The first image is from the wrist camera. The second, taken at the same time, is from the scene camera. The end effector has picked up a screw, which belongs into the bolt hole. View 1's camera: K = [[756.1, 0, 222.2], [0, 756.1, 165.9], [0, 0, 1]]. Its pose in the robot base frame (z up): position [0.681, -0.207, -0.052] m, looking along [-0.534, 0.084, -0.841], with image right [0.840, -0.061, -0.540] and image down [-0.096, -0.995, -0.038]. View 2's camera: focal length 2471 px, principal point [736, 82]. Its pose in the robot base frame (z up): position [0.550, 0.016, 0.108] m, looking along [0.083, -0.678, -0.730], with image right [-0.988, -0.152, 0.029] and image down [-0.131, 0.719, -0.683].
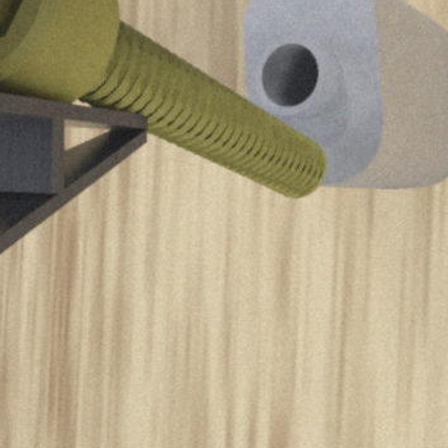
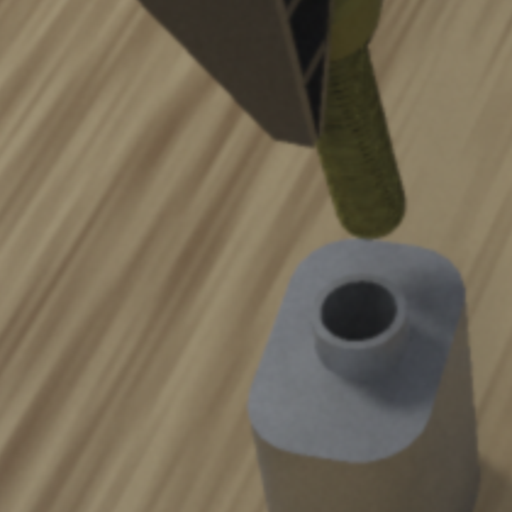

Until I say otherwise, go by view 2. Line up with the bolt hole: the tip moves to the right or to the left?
left
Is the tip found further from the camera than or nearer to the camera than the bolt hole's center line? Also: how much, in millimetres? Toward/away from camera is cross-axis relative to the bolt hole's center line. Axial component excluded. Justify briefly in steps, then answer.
View 2: tip at [371, 210], bolt hole at [358, 310]
View 1: tip at [300, 169], bolt hole at [289, 75]
Let g be the gap along the axis, d the offset away from view 2's camera, and s the offset to the right in view 2
s ≈ 3.5 mm
In view 2 it looks 13.7 mm out along the axis: 0.62 g + 0.79 d - 0.01 s = 13.7
In view 1 it looks -5.9 mm out along the axis: 0.49 g - 0.61 d + 0.63 s = -5.9
Solving: g = 2.6 mm, d = 15.4 mm
Answer: further, 15.4 mm
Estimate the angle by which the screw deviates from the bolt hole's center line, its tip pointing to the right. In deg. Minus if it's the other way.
+4
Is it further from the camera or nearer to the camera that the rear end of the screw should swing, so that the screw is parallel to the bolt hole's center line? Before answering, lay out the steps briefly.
If it were straight, the screw would be seen about 41° from end-on
It's seen about 29° from end-on
Its rear end leans 41 - 29 = 12° nearer to the camera, so its tip points further from the camera
Answer: further
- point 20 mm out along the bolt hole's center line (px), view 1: [223, 55]
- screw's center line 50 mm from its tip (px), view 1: [79, 49]
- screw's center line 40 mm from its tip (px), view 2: [332, 63]
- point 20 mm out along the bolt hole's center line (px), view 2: [346, 216]
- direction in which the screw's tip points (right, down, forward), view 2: [0.00, 0.51, 0.86]
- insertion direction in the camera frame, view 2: [-0.03, 0.68, 0.73]
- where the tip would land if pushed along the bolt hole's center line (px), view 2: [373, 221]
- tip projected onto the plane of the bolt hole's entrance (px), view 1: [307, 169]
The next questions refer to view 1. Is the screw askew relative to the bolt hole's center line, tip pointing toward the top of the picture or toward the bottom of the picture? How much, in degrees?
down, 12°
